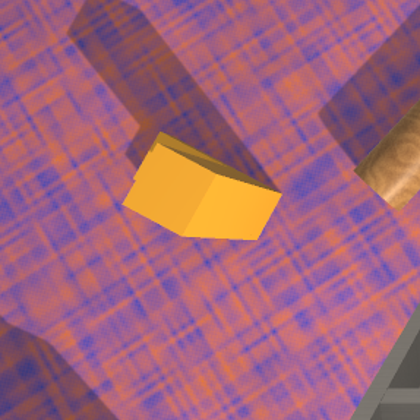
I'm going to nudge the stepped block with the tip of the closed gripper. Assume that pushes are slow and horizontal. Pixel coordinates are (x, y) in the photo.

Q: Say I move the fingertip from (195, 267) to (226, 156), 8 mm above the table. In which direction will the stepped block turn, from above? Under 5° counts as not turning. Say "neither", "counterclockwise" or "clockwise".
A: clockwise
